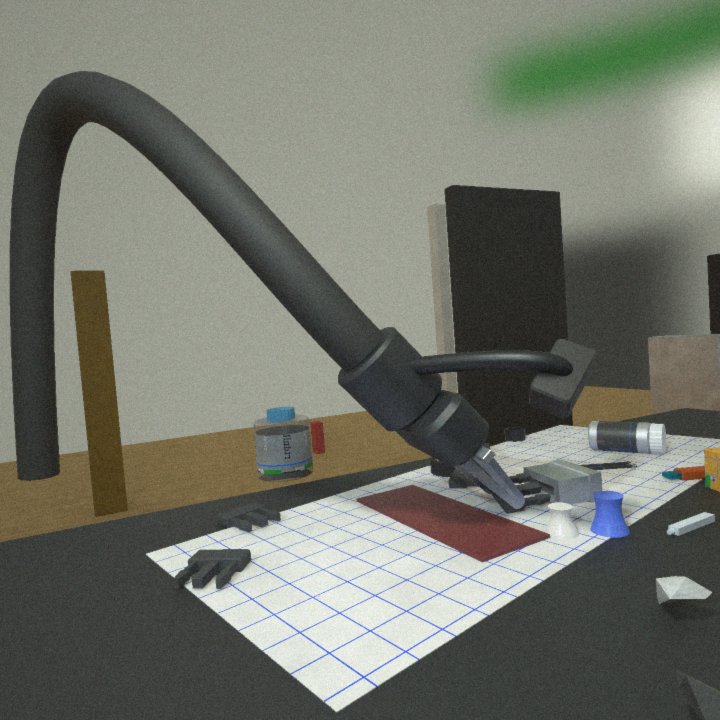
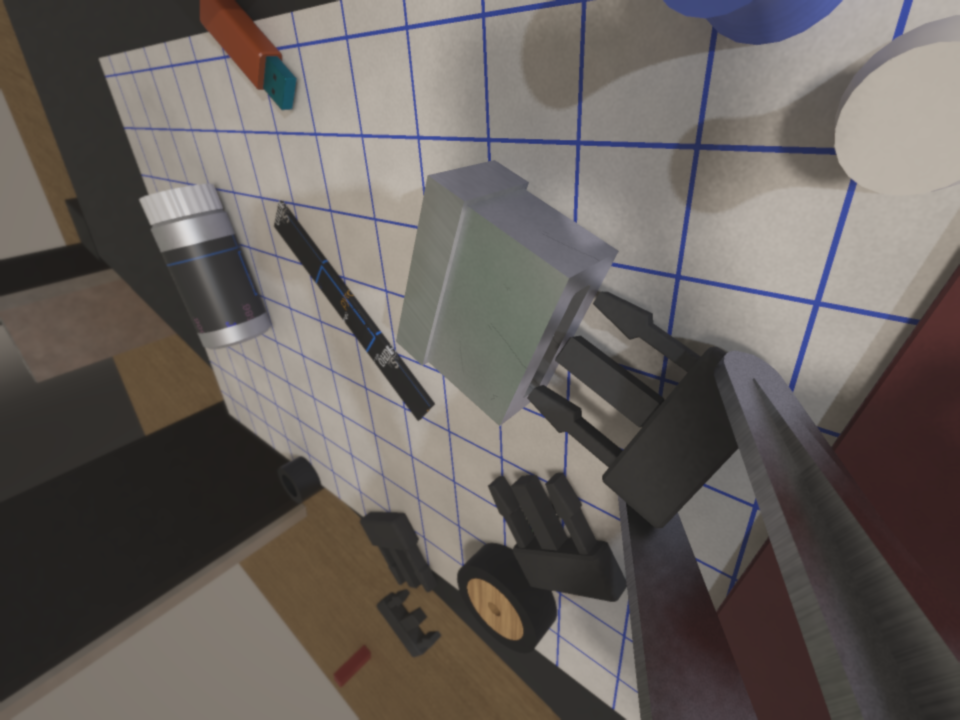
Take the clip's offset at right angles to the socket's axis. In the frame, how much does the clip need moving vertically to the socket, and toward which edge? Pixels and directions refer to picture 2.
2 mm, toward the bottom edge
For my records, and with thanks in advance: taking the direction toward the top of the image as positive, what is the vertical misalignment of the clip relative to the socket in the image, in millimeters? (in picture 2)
+2 mm
